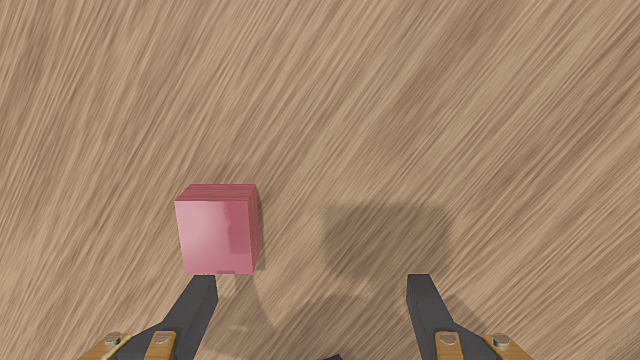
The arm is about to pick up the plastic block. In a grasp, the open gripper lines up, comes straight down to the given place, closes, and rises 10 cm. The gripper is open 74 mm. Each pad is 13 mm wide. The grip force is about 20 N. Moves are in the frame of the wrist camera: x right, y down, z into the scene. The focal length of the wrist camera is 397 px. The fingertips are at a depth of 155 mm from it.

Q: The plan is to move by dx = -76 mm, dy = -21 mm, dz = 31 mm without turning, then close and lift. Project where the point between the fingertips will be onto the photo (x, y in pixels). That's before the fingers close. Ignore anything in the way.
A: (150, 225)

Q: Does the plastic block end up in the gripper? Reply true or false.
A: false

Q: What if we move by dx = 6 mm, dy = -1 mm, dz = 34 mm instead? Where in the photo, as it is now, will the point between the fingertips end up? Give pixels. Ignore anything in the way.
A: (324, 267)

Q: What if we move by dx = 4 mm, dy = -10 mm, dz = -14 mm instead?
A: (321, 271)

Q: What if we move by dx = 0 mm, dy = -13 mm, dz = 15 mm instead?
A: (311, 247)

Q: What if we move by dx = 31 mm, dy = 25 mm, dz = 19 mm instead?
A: (381, 333)

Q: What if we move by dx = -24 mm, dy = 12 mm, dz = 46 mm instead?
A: (265, 288)

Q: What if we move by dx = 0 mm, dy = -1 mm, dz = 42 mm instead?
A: (312, 262)

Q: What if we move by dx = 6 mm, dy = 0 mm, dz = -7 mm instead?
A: (326, 293)
